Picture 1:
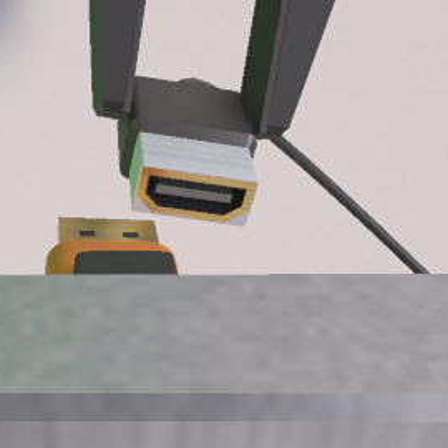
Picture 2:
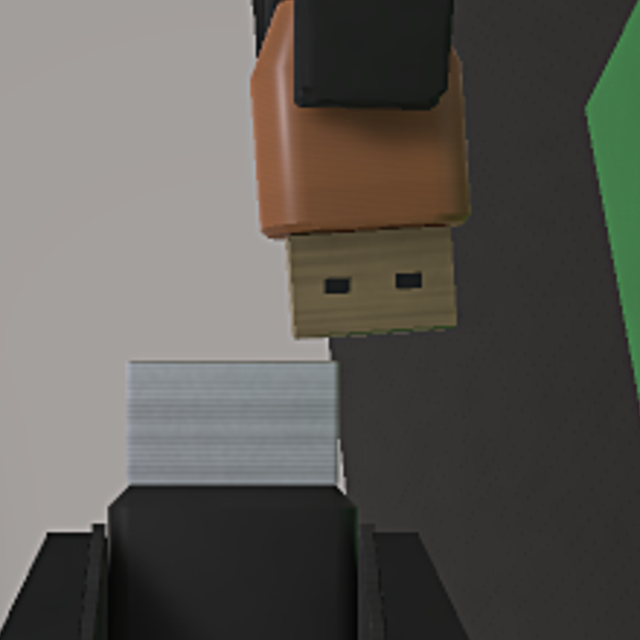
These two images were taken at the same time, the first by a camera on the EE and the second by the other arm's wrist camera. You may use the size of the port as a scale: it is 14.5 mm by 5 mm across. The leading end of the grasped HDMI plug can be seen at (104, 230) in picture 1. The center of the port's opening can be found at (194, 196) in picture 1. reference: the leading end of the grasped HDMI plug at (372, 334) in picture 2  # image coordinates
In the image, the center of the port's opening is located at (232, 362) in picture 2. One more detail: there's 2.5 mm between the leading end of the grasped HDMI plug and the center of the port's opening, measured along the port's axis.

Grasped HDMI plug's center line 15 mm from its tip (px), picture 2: (360, 161)
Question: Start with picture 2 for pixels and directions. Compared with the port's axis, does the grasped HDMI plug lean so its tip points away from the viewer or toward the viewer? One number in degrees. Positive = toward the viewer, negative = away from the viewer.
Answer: 0.0
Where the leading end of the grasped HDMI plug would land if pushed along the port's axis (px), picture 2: (372, 362)
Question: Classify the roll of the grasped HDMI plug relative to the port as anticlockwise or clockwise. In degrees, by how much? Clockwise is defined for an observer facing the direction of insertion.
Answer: Anticlockwise, 4.3°
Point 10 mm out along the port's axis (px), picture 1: (201, 234)
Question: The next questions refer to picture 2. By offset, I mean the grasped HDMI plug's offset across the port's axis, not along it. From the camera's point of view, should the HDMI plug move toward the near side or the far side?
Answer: Toward the near side.
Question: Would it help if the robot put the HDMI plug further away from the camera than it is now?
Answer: No
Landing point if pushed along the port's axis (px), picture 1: (104, 221)
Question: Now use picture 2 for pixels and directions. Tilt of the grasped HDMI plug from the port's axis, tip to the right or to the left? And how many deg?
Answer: Right, 4.1°
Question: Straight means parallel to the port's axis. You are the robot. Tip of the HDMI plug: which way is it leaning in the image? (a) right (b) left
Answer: a
